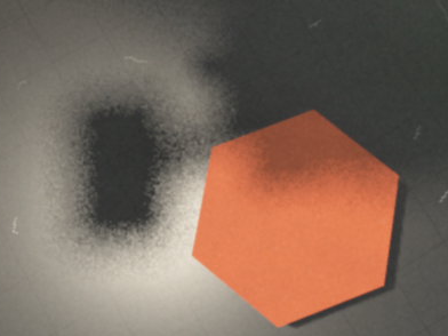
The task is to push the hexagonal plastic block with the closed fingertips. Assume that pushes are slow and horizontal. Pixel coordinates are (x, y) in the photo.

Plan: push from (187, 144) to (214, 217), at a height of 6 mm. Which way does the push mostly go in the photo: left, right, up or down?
down

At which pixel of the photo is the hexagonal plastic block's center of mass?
(297, 217)

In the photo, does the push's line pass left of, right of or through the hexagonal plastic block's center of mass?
Left of it

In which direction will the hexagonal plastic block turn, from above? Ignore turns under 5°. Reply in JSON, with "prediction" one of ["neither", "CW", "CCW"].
{"prediction": "CCW"}
